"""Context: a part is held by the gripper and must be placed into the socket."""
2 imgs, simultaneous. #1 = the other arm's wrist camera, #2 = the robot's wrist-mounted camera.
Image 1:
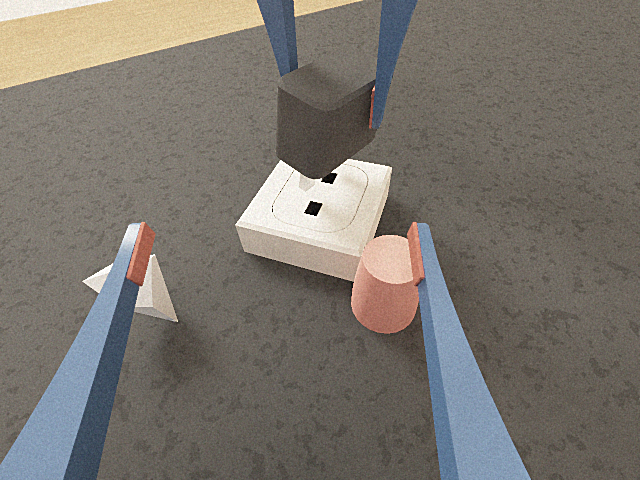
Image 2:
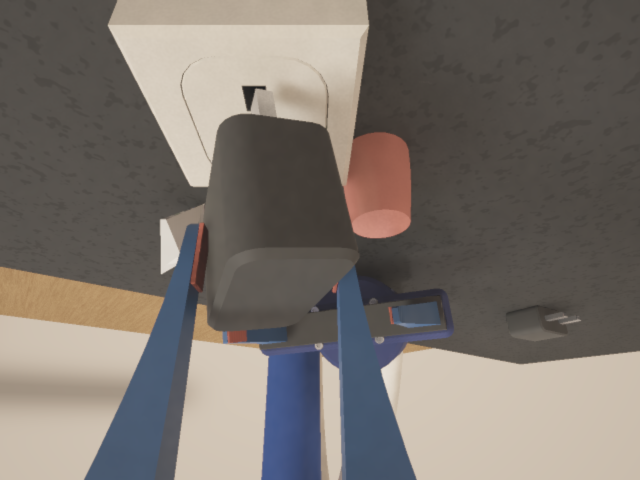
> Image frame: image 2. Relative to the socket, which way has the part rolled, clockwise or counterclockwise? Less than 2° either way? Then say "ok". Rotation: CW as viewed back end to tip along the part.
clockwise
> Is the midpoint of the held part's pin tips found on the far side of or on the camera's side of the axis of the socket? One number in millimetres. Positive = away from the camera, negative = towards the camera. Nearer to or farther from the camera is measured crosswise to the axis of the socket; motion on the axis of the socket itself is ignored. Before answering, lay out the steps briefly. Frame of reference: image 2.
Image 2: tip at [252, 131], socket at [261, 129]
Image 1: tip at [322, 175], socket at [321, 192]
Let g be the gap along the axis, d the offset away from image 2's camera, and s the offset to the right in image 2
s ≈ -2.4 mm
In image 2 it looks 0.9 mm out along the axis: 0.73 g + 0.68 d + 0.01 s = 0.9
In image 1 it looks 7.7 mm out along the axis: 0.75 g - 0.56 d - 0.36 s = 7.7
Solving: g = 5.6 mm, d = -4.7 mm
Final answer: -4.7
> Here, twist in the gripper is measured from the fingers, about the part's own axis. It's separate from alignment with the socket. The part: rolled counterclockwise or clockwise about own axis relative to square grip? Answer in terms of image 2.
clockwise
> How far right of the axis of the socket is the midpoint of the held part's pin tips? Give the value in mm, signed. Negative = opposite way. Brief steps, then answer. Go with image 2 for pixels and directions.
Tip at [252, 131], socket at [261, 129]
Gap along the axis ≈ 5.7 mm
Pushed straight in, it lands at [253, 116]
Its miss has a component of 8.7 px left
Scale that way ≈ 3.64 px/mm
Offset = 8.7 / 3.64 = 2.4 mm
Final answer: -2.4
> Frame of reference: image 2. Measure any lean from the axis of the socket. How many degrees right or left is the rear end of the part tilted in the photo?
9° right.
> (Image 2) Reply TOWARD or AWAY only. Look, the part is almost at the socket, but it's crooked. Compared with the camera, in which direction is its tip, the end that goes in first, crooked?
AWAY
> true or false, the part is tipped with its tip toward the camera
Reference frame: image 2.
false
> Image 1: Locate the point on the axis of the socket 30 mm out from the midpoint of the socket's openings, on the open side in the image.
[319, 134]
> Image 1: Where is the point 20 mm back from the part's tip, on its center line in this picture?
[328, 138]
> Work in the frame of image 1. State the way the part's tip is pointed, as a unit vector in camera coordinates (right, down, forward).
[-0.12, 0.60, 0.79]
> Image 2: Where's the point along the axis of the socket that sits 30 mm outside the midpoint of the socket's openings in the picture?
[253, 221]
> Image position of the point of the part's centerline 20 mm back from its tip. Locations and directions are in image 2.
[260, 193]
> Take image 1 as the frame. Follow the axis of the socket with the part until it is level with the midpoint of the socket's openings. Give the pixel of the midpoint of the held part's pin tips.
[322, 184]
